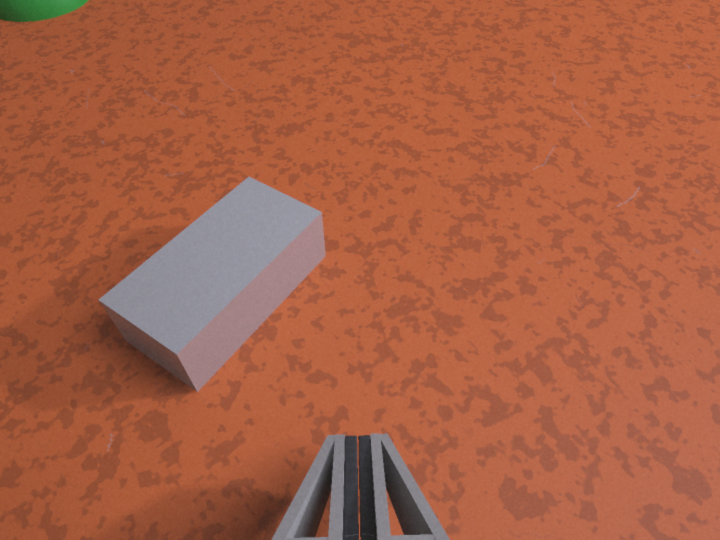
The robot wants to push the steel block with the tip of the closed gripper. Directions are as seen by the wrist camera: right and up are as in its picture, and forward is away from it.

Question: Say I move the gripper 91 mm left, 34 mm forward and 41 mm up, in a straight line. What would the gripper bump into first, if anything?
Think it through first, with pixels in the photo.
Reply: Path of the gripper's tip: (357, 451) to (3, 244)
Height above the table: 13 mm to 13 mm
After 36 mm, a finger hits the steel block at (185, 351).
Answer: The steel block
